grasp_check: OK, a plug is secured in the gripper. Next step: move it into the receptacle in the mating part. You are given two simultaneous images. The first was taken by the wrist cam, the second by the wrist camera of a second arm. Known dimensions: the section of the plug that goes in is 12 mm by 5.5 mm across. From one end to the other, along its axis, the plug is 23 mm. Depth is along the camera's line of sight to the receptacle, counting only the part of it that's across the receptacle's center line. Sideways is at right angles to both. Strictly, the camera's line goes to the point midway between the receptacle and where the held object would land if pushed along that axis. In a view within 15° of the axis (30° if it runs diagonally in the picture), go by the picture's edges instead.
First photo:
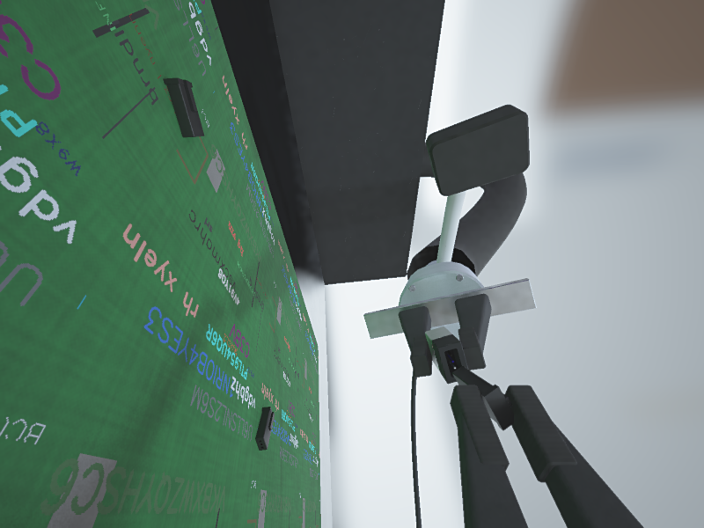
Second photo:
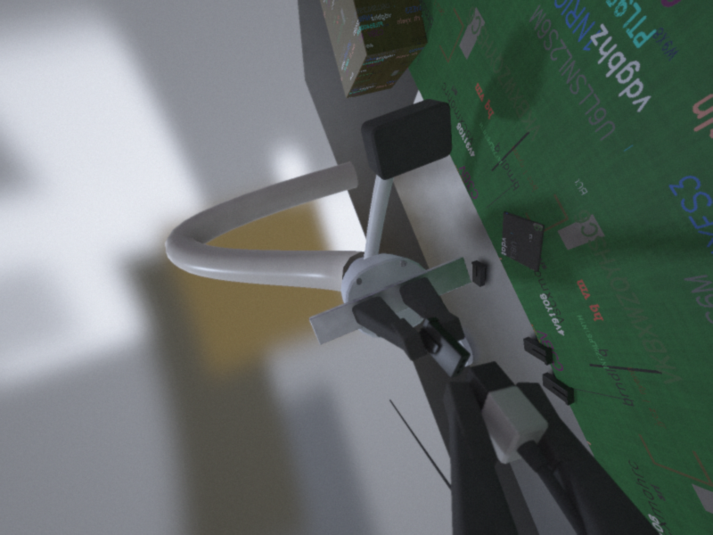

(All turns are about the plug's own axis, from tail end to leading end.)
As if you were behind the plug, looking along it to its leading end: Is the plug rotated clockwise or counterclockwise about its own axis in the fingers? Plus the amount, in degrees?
30° counterclockwise

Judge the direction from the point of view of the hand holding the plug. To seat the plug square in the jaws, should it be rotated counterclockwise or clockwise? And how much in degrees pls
30° clockwise
